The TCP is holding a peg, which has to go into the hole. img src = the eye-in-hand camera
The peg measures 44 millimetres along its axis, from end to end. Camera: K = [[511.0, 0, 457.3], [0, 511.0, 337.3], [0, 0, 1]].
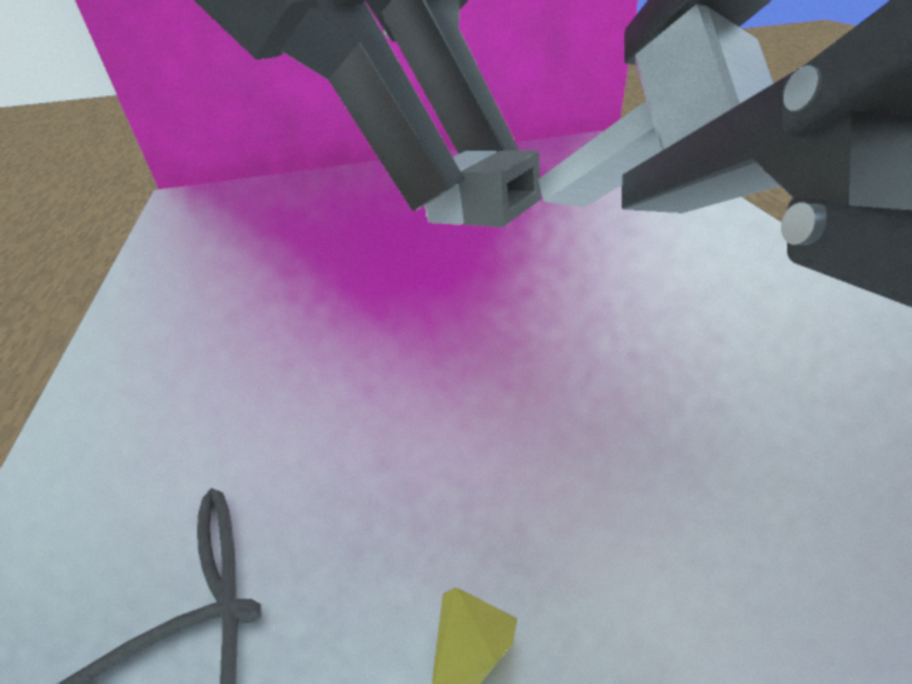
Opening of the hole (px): (522, 187)
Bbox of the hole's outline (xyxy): [507, 167, 536, 209]
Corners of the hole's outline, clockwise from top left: (507, 183), (534, 167), (536, 191), (509, 209)
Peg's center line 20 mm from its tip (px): (632, 147)
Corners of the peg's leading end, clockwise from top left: (538, 179), (579, 186), (584, 207), (543, 201)
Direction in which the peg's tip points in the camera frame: [-0.57, 0.26, 0.78]
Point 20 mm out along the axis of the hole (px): (600, 189)

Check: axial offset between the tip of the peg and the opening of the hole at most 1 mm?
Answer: No
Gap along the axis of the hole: 11 mm
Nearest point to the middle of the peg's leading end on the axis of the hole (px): (564, 188)
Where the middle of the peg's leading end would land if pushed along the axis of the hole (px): (519, 192)
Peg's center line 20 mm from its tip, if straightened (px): (648, 196)

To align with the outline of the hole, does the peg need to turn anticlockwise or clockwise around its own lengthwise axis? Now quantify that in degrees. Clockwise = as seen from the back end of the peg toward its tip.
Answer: Anticlockwise, 28 degrees

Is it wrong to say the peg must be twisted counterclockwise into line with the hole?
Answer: No

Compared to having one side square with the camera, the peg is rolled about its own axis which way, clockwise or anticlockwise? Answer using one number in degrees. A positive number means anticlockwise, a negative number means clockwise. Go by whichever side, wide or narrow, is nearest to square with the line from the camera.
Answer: -28

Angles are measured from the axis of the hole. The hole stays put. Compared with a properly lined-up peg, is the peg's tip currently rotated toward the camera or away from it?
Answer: The tip is rotated 18° away from the camera.

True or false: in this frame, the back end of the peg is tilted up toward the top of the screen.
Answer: True

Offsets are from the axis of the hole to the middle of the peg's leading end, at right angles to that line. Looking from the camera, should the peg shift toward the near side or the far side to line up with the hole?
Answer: Far side

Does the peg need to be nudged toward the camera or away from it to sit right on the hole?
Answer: Away from it
